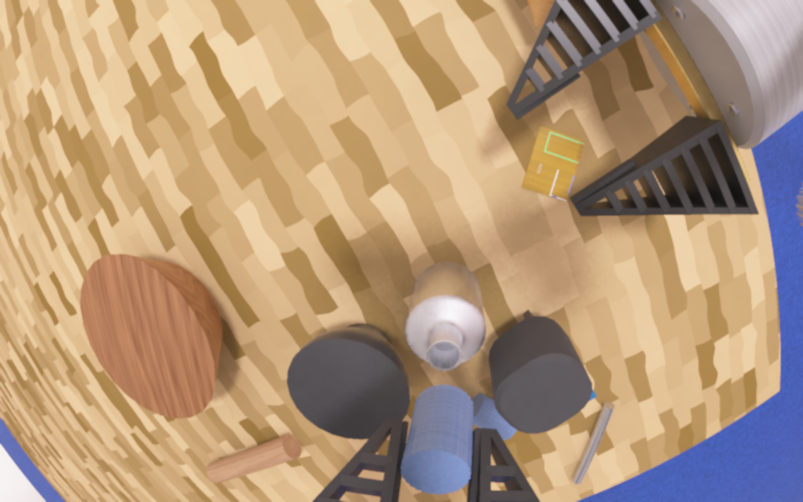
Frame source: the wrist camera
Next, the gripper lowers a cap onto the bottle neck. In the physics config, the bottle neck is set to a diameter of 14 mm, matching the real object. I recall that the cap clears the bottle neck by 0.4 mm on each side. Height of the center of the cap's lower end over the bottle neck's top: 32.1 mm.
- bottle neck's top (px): (444, 356)
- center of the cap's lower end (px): (444, 407)
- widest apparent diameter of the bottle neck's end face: 36 px
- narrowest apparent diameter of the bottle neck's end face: 30 px
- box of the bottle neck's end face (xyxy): [426, 340, 462, 371]
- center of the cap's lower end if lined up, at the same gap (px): (441, 408)
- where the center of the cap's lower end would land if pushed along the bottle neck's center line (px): (446, 355)

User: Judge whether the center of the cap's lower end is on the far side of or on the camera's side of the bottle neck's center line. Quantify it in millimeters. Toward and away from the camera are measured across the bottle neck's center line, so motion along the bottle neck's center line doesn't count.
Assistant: 0.3 mm to the camera's side

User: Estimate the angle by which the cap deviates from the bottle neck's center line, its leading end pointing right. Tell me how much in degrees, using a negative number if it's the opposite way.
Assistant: 3

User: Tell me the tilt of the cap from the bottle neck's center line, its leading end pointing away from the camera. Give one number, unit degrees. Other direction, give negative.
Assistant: -1

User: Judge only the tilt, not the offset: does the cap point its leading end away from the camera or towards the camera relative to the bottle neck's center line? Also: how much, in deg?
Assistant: 1° towards
